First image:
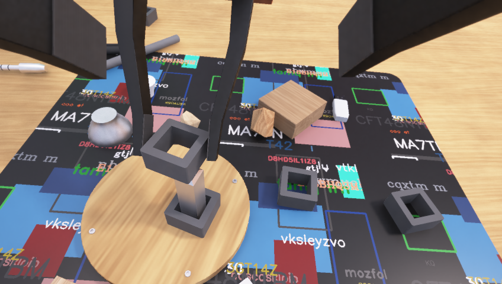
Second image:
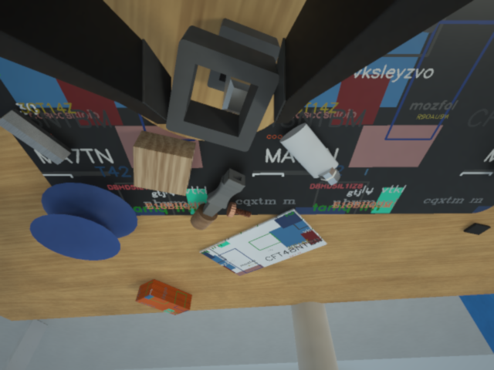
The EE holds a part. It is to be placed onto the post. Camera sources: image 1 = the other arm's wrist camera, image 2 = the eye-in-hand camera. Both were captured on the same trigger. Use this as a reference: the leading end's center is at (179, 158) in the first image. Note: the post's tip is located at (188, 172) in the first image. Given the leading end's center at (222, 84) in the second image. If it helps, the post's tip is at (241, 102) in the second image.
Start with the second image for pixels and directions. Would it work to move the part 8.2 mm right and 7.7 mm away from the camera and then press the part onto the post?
Yes. It's already straight, so go ahead.

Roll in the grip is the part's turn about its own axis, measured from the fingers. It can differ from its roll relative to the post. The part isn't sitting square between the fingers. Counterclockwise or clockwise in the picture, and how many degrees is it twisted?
Clockwise, 20°

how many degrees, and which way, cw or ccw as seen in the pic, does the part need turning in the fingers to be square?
20° ccw

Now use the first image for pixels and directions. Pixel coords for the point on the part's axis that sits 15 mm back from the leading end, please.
(177, 143)

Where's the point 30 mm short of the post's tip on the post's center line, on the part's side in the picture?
(184, 140)

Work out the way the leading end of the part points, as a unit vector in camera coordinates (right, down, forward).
[-0.08, 0.67, 0.74]

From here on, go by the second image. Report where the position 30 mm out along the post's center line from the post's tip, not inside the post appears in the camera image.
(241, 144)

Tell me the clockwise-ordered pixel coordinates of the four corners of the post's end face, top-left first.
(233, 87), (257, 94), (249, 115), (227, 108)

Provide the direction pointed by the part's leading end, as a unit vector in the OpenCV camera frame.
[-0.01, -0.69, 0.73]

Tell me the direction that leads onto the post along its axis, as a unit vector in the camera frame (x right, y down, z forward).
[-0.01, -0.69, 0.73]

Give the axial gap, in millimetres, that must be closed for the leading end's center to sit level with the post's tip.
2.8 mm

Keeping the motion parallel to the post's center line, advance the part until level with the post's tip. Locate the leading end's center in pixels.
(222, 81)

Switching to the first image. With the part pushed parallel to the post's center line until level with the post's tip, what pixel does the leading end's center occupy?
(180, 161)
